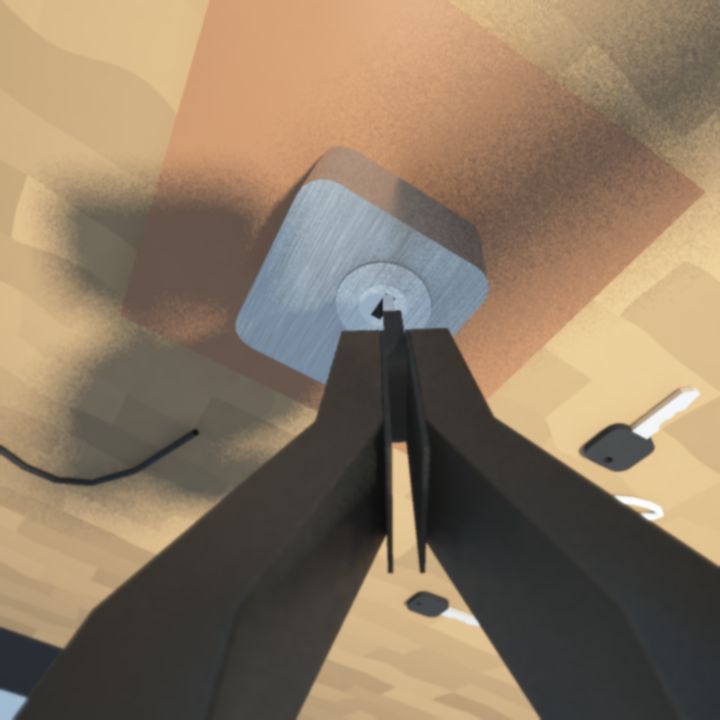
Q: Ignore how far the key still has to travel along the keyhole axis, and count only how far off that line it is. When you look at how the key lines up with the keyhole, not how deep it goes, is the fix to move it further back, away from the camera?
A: Yes
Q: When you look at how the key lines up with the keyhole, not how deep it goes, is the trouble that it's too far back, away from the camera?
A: No
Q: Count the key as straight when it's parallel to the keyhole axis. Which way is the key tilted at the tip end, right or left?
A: Left
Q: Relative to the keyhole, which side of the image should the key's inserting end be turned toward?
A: Right
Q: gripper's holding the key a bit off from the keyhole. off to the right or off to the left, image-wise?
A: to the right
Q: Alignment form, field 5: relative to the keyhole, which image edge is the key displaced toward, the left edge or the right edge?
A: Right edge
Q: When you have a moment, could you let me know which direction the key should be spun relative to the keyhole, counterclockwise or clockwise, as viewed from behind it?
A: Clockwise
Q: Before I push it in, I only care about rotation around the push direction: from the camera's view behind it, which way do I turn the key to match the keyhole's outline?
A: Clockwise
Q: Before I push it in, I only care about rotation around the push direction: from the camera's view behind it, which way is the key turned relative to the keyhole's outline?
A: Counterclockwise
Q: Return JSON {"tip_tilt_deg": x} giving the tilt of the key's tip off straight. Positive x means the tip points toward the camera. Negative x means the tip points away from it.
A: {"tip_tilt_deg": -11.2}
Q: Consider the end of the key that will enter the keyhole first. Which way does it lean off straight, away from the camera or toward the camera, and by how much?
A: Away from the camera, 11.2°
